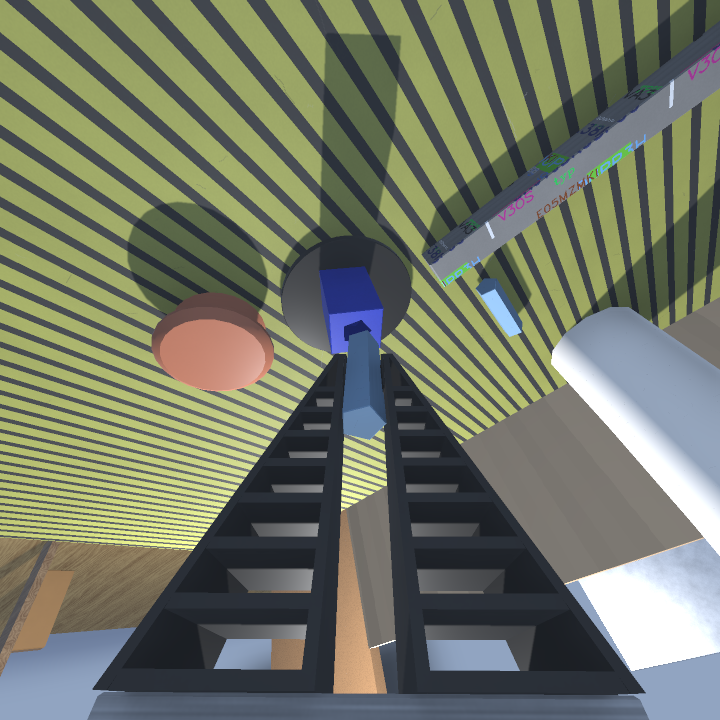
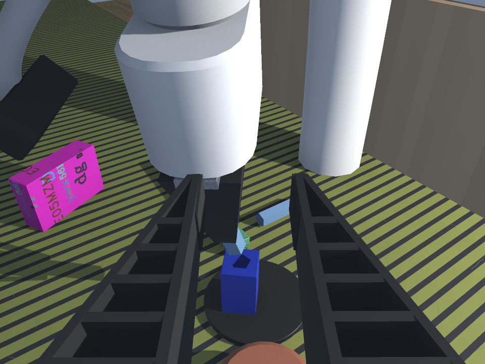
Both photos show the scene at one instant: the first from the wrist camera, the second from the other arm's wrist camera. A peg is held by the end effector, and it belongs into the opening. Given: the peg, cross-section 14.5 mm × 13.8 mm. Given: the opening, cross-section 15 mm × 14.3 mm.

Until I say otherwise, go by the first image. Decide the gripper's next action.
Swing the peg's tail end 8° to the right and 17° away from the viewer, pivoting on its leading end. Shift the peg 0.11 cm to the left and 0.31 cm away from the viewer. Then guide it straight in.
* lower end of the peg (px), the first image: (362, 343)
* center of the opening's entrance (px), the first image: (356, 332)
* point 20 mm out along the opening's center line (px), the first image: (364, 358)
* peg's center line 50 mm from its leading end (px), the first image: (362, 411)
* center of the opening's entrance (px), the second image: (240, 261)
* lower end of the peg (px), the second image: (236, 247)
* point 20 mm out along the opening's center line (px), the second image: (240, 241)
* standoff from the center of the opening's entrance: 1.31 cm
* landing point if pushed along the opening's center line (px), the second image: (236, 260)
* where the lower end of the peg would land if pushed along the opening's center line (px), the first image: (357, 327)
